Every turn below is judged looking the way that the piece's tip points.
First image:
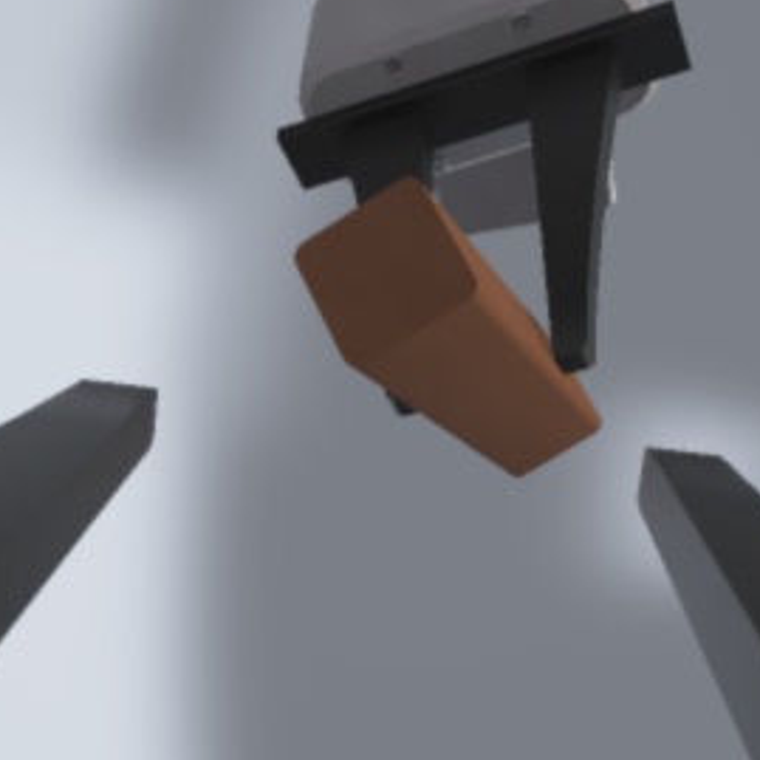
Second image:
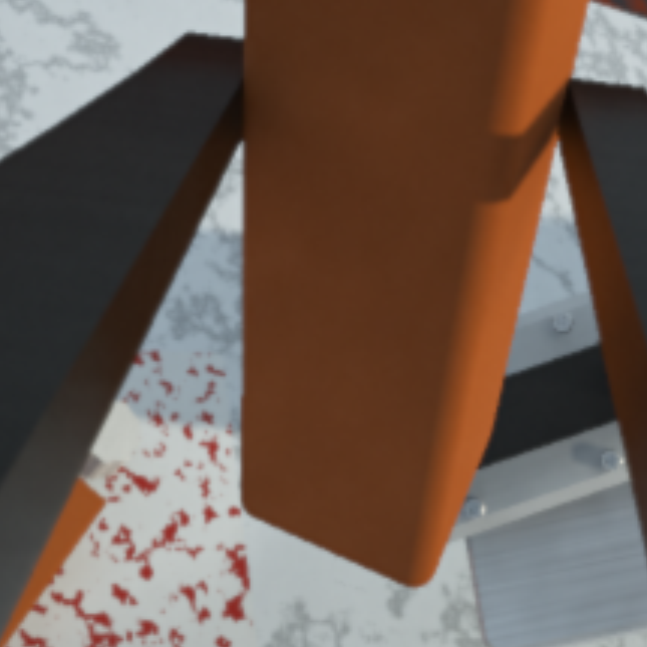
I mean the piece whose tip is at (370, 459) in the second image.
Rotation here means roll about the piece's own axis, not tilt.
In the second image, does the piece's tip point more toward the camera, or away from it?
Away

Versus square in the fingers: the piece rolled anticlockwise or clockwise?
Clockwise
